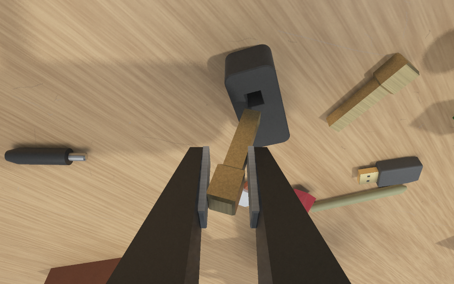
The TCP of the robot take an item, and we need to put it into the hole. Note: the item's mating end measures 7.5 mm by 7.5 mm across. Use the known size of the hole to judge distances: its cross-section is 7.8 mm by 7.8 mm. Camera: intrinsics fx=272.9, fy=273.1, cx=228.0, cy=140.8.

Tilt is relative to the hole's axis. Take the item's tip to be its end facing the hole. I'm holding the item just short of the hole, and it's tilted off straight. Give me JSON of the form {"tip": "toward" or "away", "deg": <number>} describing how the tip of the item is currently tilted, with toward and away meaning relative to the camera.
{"tip": "toward", "deg": 2.9}

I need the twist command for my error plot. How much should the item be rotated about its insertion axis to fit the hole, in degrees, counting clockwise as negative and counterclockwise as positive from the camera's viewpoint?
17.8°

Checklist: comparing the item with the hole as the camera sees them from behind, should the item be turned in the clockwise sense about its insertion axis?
No

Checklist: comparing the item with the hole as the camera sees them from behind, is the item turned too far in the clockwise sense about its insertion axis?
Yes

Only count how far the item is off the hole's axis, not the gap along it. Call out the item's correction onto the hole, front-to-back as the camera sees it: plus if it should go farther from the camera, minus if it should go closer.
-4.2 mm

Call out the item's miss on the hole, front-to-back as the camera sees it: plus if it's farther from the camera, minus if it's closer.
+4.2 mm

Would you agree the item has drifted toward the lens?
No

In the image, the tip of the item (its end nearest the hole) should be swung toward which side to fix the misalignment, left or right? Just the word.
left

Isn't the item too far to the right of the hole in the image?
No

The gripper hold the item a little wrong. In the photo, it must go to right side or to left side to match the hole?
Right side

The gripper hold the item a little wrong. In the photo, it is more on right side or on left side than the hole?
Left side
